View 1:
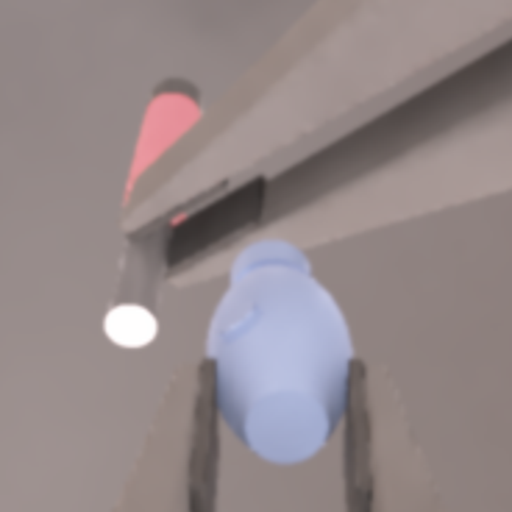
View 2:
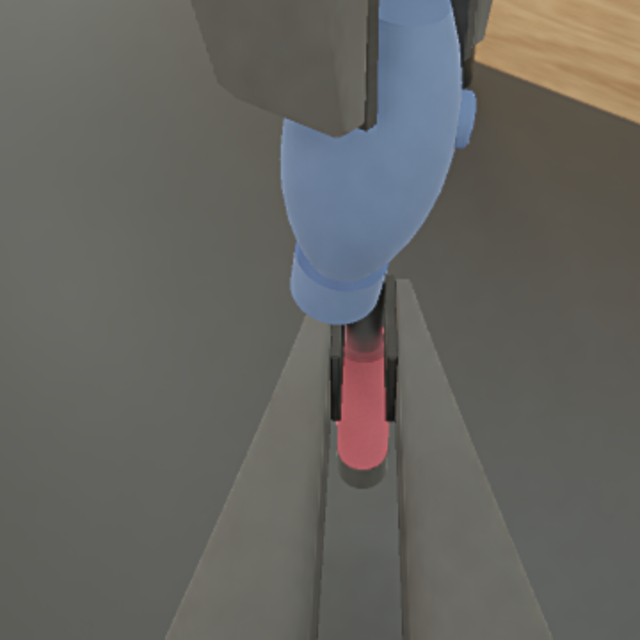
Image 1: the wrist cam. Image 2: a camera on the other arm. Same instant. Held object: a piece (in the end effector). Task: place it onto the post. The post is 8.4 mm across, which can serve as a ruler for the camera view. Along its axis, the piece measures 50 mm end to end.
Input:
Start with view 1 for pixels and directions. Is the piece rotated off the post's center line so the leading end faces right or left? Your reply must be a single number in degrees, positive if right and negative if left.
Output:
-1
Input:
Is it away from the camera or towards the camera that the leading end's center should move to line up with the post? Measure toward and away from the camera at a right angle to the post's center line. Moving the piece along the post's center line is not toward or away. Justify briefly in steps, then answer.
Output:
View 1: leading end at [271, 277], post at [130, 326]
View 2: leading end at [335, 287], post at [366, 191]
Let g be the gap along the axis, d the offset away from view 1's camera, and s the offset to the right in view 1
s ≈ 22.7 mm
In view 1 it looks -12.3 mm out along the axis: 0.62 g + 0.78 d - 0.08 s = -12.3
In view 2 it looks -4.5 mm across the axis (right is positive): -0.73 d - 0.68 s = -4.5
Solving: g = 1.9 mm, d = -15.0 mm
Answer: away
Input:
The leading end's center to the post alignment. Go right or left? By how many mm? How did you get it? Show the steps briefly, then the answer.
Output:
Leading end at [271, 277], post at [130, 326]
Gap along the axis ≈ 1.9 mm
Pushed straight on, it lands at [271, 271]
Its miss has a component of 132.9 px right
Scale that way ≈ 5.85 px/mm
Offset = 132.9 / 5.85 = 22.7 mm
Answer: left, 22.7 mm
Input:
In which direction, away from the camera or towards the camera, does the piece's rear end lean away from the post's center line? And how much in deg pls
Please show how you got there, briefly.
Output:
If it were straight, the piece would be seen about 35° from end-on
It's seen about 22° from end-on
Its rear end leans 35 - 22 = 13° towards the camera, so its leading end points away from the camera
Answer: towards, 13°
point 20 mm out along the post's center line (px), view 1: [114, 402]
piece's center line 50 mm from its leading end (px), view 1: [286, 426]
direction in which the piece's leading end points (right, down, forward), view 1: [-0.08, -0.34, 0.94]
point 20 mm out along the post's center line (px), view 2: [367, 96]
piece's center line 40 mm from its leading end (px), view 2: [382, 77]
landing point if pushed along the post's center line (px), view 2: [335, 295]
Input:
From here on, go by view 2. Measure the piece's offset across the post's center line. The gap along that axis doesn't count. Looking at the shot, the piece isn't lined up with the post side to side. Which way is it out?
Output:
Left
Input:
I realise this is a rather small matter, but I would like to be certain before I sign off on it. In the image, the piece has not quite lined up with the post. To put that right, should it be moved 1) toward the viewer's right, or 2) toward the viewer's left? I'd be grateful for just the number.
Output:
1
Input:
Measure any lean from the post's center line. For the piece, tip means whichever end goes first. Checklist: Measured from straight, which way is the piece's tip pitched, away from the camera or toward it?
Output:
The tip is pitched 10° away from the camera.
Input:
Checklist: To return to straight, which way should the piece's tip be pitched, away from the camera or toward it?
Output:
The tip should be pitched 10° toward the camera.
